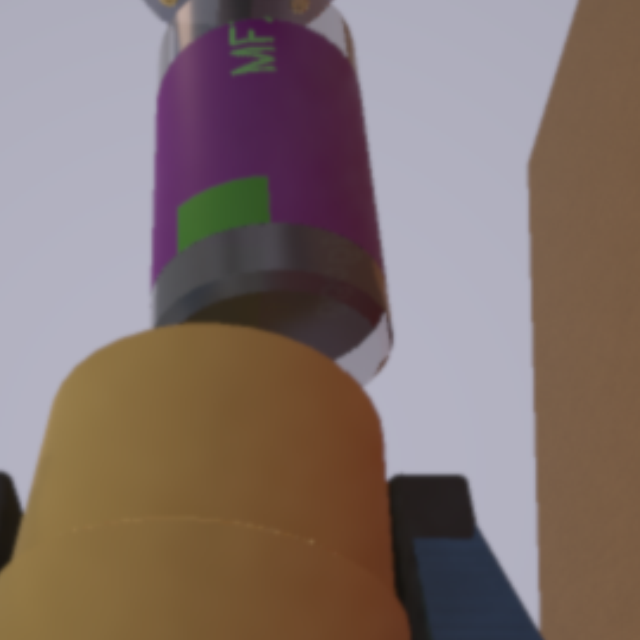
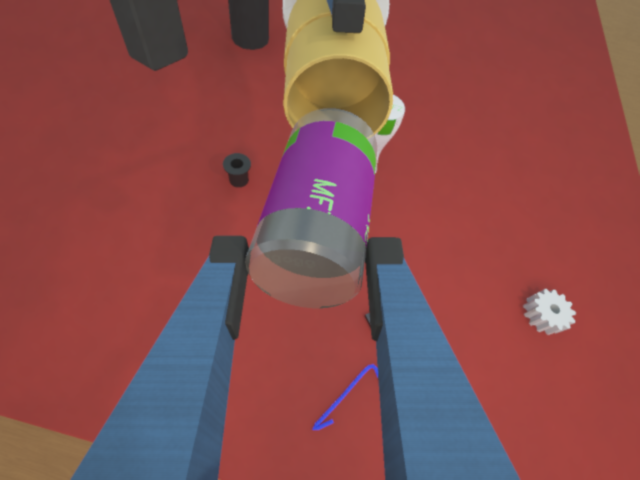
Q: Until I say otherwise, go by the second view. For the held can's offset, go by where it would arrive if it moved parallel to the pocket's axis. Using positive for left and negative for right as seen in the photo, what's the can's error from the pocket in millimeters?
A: +2 mm
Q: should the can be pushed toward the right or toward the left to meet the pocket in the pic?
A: toward the right
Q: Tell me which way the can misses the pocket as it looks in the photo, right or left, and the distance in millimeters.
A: Left, 2 millimeters
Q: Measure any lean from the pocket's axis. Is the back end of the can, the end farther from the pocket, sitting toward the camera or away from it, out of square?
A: Toward the camera
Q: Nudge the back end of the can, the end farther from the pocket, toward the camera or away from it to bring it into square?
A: Away from it
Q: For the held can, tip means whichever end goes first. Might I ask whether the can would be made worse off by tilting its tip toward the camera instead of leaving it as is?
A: No
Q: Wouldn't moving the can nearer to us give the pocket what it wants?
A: Yes
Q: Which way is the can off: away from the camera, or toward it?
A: away
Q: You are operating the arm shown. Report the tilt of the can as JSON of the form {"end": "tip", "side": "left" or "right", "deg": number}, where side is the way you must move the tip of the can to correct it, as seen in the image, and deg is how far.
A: {"end": "tip", "side": "left", "deg": 9}
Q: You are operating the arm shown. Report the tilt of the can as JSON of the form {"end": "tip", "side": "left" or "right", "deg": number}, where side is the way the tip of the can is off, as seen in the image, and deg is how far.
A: {"end": "tip", "side": "right", "deg": 9}
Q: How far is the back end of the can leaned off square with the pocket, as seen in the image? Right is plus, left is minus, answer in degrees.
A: -9°
